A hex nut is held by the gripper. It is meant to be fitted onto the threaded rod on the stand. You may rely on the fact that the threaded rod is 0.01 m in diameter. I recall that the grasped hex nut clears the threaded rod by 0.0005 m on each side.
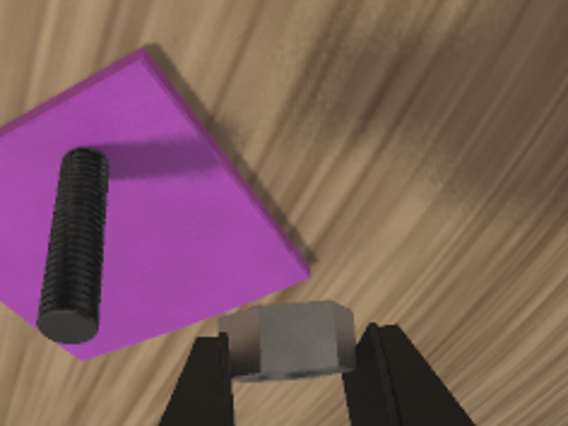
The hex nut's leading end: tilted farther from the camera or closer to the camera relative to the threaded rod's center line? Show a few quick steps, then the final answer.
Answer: If it were straight, the hex nut would be seen about 56° from end-on
It's seen about 80° from end-on
Its rear end leans 80 - 56 = 24° farther from the camera, so its leading end points closer to the camera
So: Closer

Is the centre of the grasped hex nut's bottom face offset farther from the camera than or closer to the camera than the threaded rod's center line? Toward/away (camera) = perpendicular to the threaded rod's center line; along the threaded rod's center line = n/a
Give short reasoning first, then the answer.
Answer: Leading end at (286,314), threaded rod at (67,329)
Gap along the axis ≈ 7.1 mm
Pushed straight on, it lands at (278,273)
Its miss has a component of 49.1 px closer to the camera
Scale that way ≈ 3.89 px/mm
Offset = 49.1 / 3.89 = 12.6 mm
So: Closer

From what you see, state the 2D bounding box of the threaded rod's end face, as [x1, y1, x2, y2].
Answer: [36, 312, 98, 345]

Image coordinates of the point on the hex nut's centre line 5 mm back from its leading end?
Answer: (288,350)

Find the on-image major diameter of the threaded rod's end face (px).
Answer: 61

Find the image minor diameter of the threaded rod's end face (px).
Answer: 33

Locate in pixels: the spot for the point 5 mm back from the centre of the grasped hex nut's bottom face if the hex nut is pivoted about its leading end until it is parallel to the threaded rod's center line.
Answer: (291,344)
